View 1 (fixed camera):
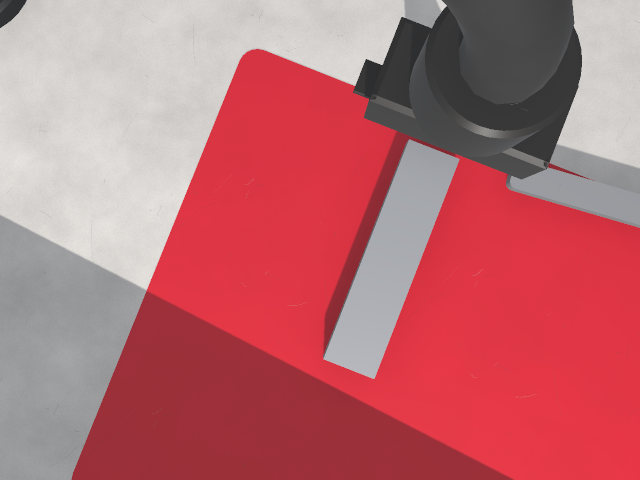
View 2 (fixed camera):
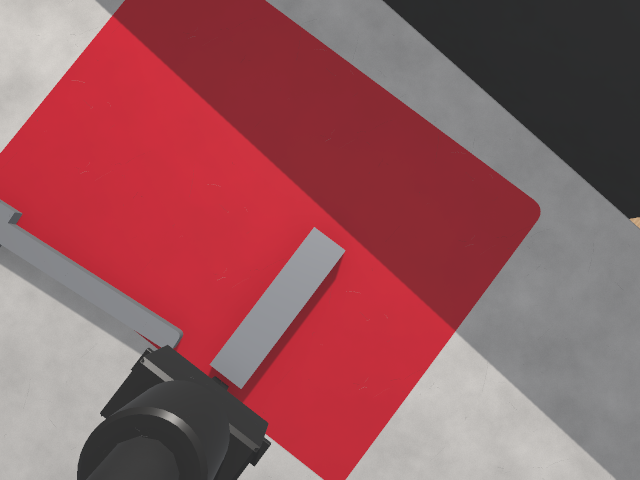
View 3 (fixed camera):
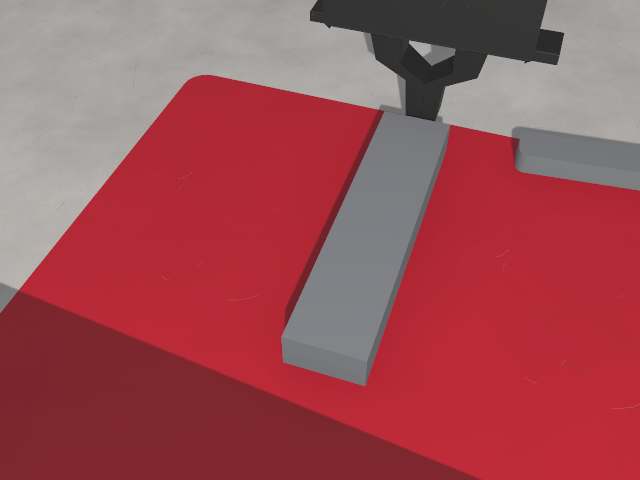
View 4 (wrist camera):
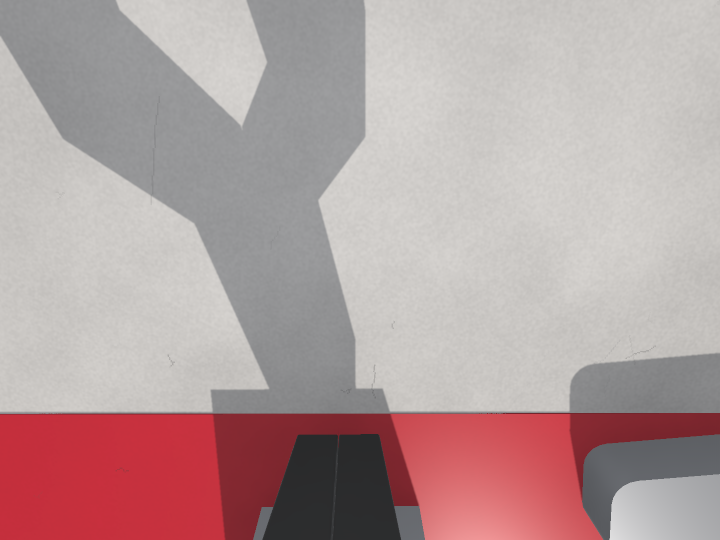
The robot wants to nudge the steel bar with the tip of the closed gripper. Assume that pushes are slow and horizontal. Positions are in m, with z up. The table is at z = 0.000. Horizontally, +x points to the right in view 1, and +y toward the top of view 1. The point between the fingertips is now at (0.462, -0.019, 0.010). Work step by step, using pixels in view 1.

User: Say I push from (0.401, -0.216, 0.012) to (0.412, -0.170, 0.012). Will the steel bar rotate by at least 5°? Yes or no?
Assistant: Center of mass: (390, 258)
Path: (351, 423) to (367, 354)
The line of the push goes through the center of mass.
That leaves almost no lever to turn it.
Answer: No
